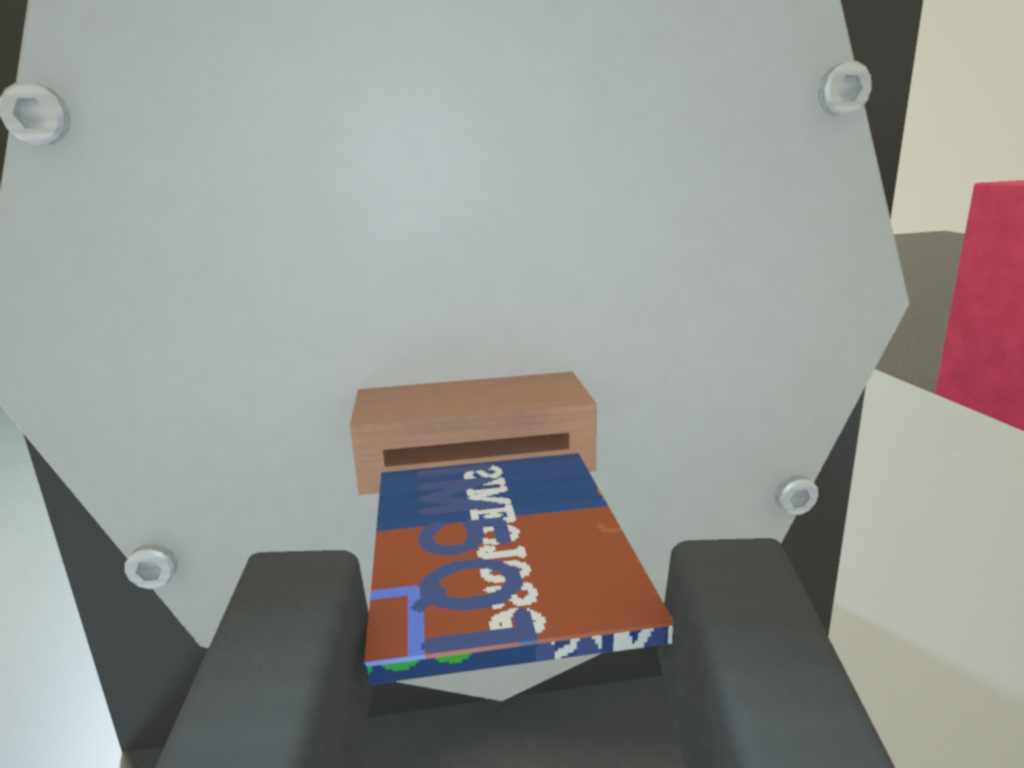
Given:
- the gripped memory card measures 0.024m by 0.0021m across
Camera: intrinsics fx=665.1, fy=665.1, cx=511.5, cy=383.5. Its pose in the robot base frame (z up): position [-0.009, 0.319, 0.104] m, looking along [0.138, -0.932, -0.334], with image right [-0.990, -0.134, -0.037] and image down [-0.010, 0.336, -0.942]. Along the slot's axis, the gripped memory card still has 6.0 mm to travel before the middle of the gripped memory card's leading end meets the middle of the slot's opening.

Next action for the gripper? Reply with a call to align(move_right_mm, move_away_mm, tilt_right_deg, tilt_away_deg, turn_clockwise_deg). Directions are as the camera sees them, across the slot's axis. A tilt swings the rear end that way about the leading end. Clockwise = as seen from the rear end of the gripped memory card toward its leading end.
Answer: align(0.1, 0.1, 0, 0, 0)
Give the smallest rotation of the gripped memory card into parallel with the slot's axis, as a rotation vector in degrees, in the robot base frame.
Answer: [0, 0, 0]
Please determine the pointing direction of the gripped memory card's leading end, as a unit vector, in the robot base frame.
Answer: [0.28, -0.96, 0.00]
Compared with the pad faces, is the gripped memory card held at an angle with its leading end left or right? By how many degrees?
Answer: Left, 7.7°
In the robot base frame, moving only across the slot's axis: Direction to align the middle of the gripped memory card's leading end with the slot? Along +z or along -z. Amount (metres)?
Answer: -z, 0.0001 m
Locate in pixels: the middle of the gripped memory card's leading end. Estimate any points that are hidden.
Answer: [481, 469]
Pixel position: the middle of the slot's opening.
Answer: [478, 449]
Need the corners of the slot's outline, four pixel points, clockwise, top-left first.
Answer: [382, 449], [569, 432], [569, 449], [384, 467]
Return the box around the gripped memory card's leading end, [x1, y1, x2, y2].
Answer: [381, 452, 578, 487]
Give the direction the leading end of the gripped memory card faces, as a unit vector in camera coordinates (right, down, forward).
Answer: [-0.14, -0.32, 0.94]
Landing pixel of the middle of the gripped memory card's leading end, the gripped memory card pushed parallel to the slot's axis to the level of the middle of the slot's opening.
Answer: [477, 448]
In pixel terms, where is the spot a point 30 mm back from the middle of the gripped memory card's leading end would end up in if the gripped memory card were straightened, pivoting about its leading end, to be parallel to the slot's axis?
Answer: [520, 637]
